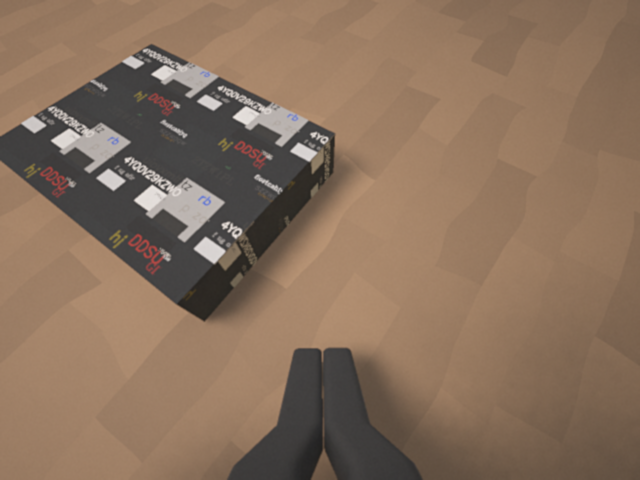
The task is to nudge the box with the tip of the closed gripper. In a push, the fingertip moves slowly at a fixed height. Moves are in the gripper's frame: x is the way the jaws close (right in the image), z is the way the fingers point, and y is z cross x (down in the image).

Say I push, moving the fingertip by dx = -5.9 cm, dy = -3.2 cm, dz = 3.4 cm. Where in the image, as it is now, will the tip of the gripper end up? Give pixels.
(169, 236)

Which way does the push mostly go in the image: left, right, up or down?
left

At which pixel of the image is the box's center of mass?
(173, 160)

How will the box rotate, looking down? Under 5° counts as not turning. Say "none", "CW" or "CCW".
CW
